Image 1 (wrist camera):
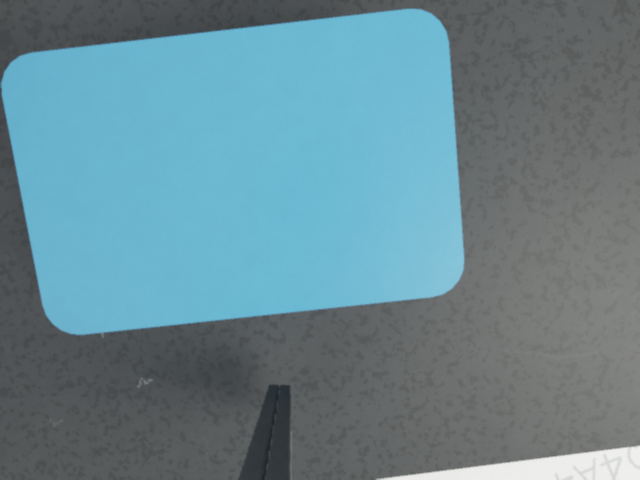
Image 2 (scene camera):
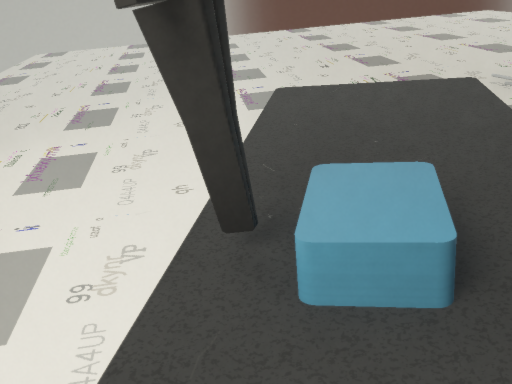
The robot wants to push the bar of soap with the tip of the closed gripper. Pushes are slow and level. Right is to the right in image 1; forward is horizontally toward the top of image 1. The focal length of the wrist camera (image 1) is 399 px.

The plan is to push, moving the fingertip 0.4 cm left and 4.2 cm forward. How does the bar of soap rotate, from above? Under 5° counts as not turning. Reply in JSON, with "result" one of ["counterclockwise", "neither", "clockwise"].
{"result": "neither"}
